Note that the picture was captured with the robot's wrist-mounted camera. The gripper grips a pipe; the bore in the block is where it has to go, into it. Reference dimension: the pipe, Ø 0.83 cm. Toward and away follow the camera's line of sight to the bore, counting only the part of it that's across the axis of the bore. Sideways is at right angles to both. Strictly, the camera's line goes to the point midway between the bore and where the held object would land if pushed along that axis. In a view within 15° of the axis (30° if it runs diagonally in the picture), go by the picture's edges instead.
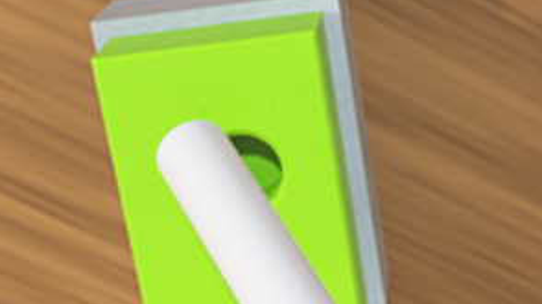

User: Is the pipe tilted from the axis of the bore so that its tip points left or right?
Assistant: Left
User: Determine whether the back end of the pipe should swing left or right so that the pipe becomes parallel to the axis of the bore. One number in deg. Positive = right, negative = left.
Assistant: -33
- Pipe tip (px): (192,152)
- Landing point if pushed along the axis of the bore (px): (206,124)
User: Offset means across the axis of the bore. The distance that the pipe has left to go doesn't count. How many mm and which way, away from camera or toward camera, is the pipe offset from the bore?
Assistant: 4 mm toward the camera.
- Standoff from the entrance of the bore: 13 mm
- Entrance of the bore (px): (242,174)
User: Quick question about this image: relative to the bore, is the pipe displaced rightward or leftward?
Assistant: It's displaced leftward.
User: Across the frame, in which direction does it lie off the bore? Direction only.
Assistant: left
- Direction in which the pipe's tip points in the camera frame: [-0.46, -0.66, 0.60]
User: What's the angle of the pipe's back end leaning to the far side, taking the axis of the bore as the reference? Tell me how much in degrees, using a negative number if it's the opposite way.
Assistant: 10
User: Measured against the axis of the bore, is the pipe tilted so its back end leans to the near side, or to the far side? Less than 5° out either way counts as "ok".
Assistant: Far side
